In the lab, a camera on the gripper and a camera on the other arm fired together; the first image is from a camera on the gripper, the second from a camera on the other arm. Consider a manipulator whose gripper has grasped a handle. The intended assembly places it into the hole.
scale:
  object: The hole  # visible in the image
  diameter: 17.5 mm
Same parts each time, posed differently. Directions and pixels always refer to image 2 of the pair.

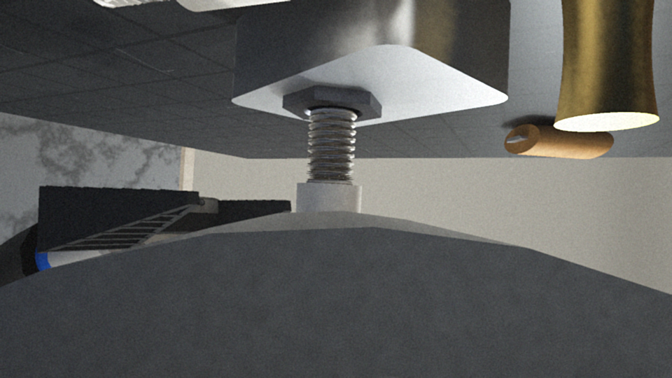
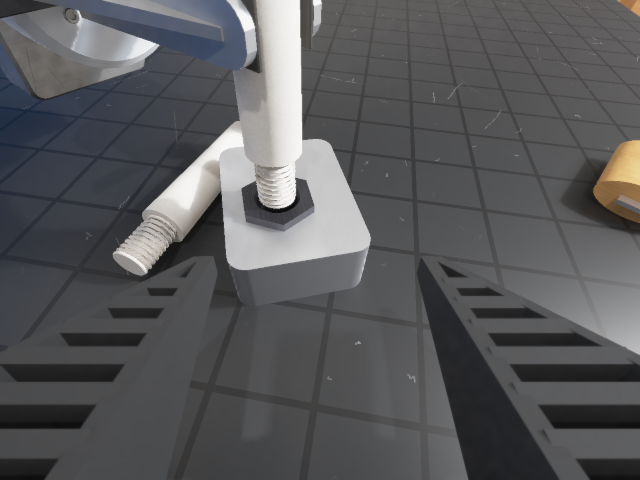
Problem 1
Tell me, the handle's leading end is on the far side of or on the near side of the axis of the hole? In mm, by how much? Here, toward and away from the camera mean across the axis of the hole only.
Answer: 0.0 mm
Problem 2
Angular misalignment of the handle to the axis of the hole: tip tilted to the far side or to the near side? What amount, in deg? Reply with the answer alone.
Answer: 0 degrees
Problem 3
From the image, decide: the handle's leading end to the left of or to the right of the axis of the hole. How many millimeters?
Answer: 0.0 mm
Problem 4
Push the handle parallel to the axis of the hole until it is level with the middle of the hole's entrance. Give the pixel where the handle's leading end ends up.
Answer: (277, 196)

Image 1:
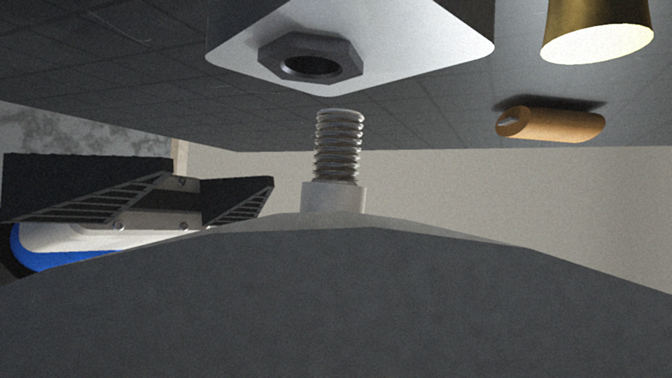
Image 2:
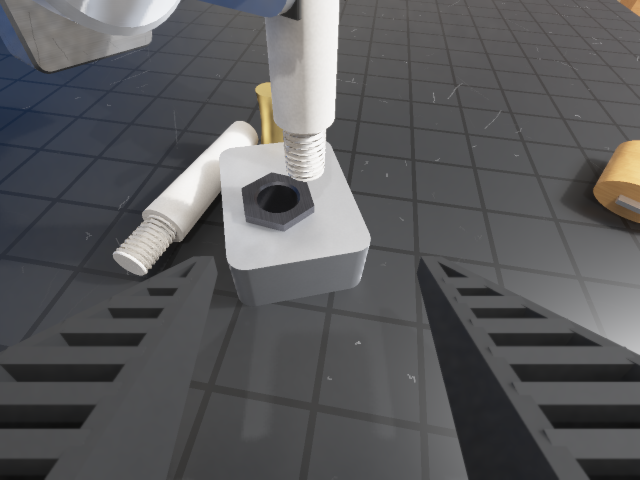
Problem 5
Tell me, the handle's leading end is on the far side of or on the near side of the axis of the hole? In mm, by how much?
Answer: 2.8 mm to the far side
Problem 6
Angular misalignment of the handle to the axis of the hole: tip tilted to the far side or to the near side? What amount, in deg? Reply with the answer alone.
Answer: 2 degrees to the far side
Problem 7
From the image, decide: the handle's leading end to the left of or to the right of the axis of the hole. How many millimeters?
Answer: 12.0 mm right
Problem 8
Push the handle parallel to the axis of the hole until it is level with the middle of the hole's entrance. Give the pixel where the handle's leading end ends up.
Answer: (305, 191)
